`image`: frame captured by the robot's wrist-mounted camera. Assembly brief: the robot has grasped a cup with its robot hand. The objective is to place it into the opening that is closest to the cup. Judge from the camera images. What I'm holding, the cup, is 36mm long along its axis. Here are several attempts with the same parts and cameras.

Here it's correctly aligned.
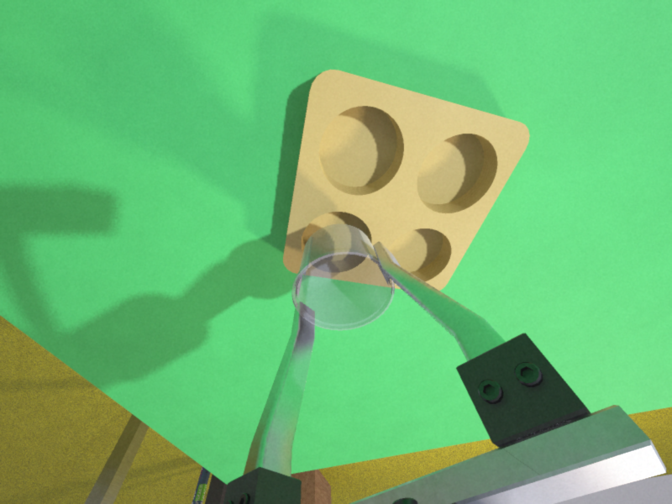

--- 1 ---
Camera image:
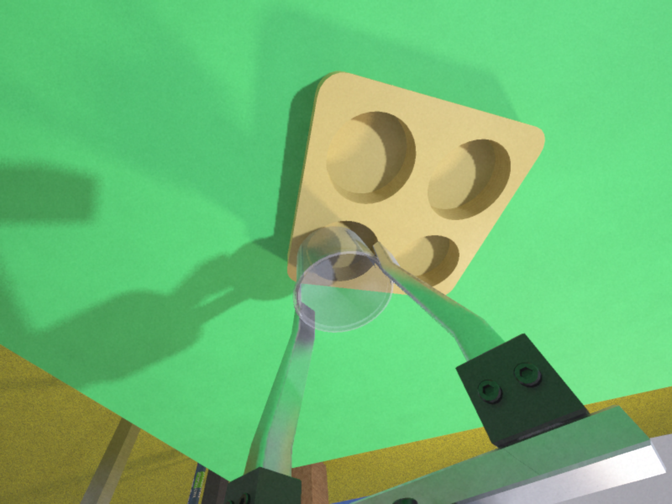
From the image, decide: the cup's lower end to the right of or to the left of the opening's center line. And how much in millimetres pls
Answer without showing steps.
left, 7.4 mm
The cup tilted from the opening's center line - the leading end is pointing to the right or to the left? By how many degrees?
left, 6°
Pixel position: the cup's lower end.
[331, 257]
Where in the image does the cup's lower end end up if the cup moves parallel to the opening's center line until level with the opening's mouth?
[330, 254]
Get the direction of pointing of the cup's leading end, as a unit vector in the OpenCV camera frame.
[-0.19, -0.52, 0.84]

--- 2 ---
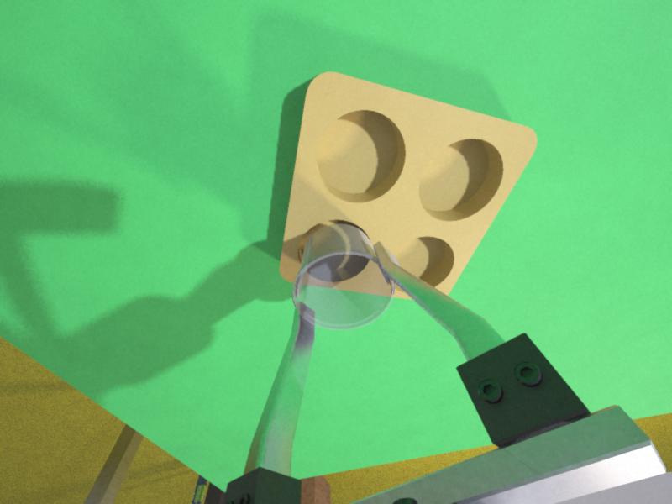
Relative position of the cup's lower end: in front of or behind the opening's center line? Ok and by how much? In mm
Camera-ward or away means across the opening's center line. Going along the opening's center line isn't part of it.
in front, 0.7 mm
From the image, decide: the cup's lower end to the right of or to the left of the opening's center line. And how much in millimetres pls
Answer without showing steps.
right, 1.6 mm
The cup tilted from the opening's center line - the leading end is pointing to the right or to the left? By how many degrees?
0°
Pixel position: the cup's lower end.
[338, 254]
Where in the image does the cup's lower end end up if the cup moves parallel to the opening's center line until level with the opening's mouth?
[337, 251]
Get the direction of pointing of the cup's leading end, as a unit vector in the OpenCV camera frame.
[-0.06, -0.55, 0.83]

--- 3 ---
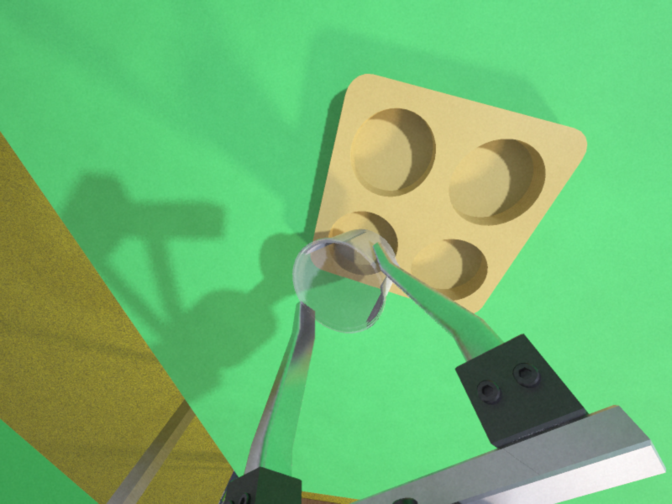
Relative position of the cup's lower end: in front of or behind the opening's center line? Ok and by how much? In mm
behind, 3.3 mm
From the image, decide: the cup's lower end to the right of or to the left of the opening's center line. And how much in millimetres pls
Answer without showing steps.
right, 3.2 mm
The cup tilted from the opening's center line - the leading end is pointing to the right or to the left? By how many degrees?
right, 16°
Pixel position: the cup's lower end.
[362, 262]
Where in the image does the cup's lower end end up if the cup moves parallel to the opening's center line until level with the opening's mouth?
[365, 250]
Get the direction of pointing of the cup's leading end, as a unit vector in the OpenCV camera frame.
[0.47, -0.33, 0.82]

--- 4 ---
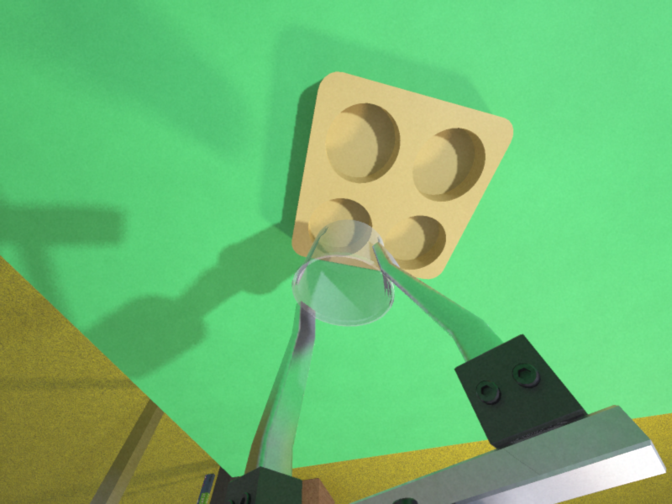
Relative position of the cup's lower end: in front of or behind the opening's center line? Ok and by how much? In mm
in front, 2.6 mm
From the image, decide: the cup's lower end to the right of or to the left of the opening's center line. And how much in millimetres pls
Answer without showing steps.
right, 3.7 mm
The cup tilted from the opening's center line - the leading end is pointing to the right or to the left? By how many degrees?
right, 10°
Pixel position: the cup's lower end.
[348, 249]
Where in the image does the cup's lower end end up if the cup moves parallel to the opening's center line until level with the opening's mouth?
[345, 225]
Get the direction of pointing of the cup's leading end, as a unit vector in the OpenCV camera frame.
[0.14, -0.64, 0.76]

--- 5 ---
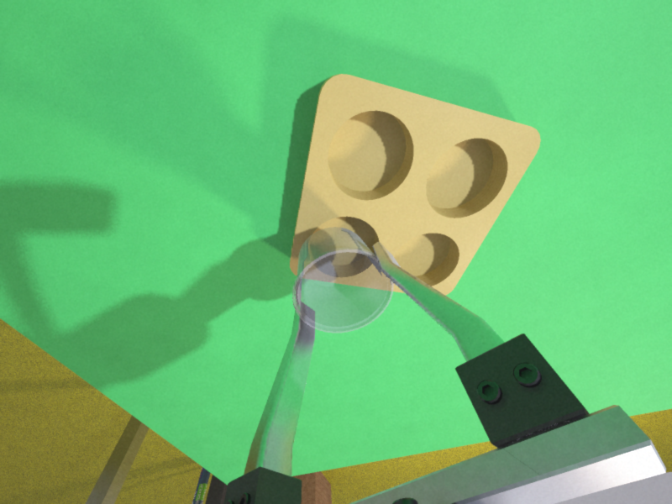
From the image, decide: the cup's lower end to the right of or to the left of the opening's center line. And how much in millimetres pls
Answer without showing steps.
left, 7.7 mm
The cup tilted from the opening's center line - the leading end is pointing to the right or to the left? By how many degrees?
left, 6°
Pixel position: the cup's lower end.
[332, 258]
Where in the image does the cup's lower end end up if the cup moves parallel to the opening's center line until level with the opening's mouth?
[331, 250]
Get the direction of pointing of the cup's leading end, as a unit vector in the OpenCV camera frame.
[-0.15, -0.49, 0.86]
